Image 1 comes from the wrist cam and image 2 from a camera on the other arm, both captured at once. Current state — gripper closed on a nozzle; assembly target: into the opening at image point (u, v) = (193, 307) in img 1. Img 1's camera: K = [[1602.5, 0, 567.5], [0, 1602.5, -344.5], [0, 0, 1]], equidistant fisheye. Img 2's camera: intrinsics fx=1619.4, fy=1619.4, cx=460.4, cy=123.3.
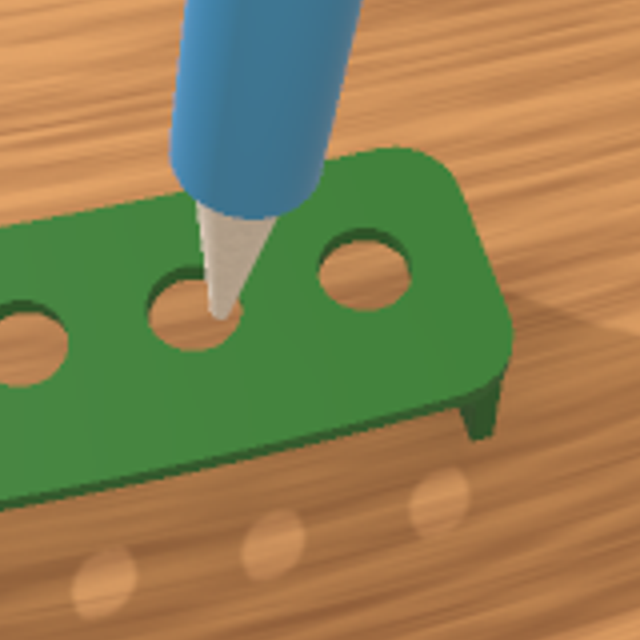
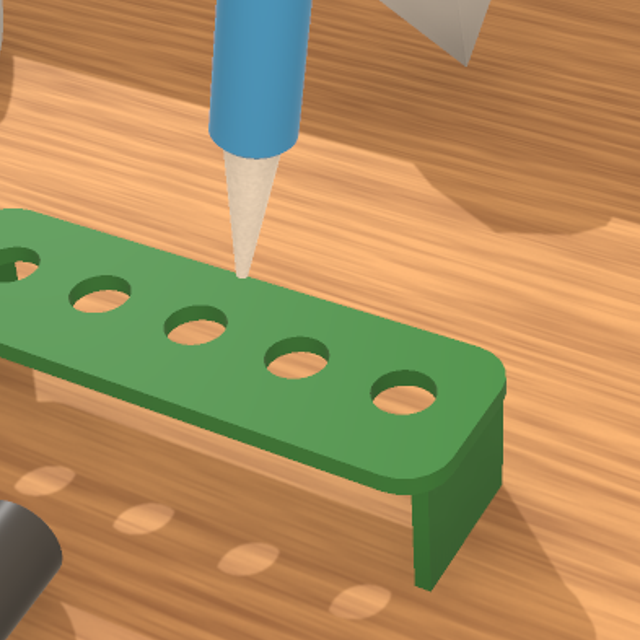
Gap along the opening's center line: 28 mm
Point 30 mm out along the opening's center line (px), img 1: (167, 175)
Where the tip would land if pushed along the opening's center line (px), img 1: (240, 420)

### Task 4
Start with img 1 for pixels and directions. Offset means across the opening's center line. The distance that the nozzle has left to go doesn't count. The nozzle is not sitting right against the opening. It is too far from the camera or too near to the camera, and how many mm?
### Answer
Too near to the camera, by 15 mm.

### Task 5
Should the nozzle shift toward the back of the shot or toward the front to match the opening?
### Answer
Toward the back
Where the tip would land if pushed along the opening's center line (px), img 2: (256, 414)
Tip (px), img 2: (242, 274)
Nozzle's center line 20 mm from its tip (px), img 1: (238, 200)

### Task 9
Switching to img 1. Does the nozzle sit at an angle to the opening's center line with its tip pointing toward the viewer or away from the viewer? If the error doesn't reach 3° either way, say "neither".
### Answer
neither

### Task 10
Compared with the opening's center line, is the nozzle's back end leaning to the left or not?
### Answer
No

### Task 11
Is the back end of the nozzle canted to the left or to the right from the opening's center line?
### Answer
Right
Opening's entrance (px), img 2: (296, 357)
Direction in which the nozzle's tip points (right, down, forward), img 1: [-0.24, 0.79, 0.57]
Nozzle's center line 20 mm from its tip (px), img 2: (250, 170)
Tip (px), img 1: (220, 311)

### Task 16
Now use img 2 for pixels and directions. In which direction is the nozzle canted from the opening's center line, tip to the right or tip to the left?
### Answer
Left

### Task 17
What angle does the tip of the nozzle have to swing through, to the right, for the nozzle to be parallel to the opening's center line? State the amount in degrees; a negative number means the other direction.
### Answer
8
